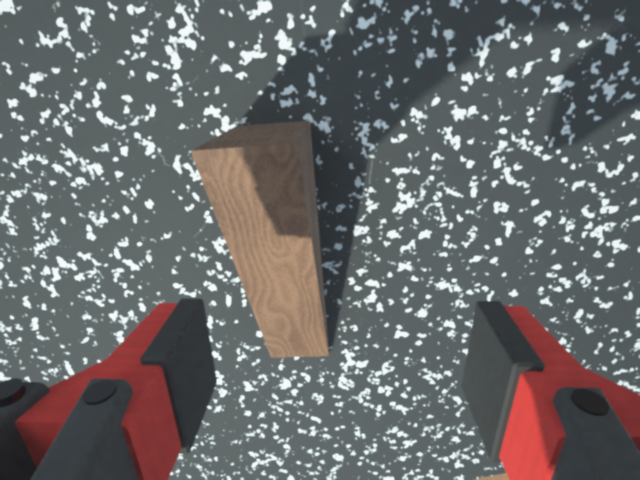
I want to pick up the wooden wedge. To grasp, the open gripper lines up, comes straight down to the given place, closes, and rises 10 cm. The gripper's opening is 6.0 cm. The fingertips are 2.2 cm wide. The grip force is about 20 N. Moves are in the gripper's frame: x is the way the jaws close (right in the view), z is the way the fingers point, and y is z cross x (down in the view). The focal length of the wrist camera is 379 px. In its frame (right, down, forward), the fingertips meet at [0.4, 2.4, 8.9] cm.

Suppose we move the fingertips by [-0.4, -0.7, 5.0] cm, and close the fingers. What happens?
A finger hits the wooden wedge on the way in.

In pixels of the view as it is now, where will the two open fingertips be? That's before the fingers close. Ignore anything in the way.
[241, 232] and [414, 232]
